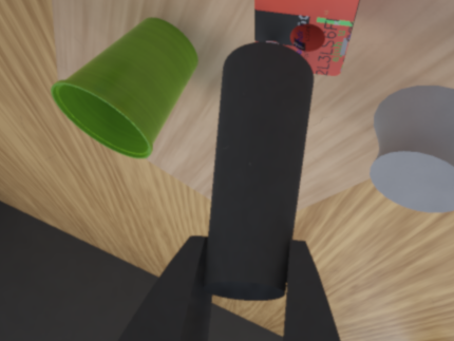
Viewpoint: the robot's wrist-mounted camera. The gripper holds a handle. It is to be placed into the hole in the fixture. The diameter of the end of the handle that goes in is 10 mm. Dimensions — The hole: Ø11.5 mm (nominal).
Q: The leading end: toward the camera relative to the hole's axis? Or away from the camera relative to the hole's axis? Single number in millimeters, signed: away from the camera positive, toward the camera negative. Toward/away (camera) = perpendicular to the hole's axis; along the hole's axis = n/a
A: 4
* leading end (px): x=271, y=51
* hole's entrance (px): x=307, y=38
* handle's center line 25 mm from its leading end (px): x=265, y=111
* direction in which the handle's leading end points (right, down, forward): [0.04, -0.89, 0.46]
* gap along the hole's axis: 3 mm
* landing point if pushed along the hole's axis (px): x=272, y=44
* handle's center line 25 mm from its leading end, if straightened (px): x=265, y=111
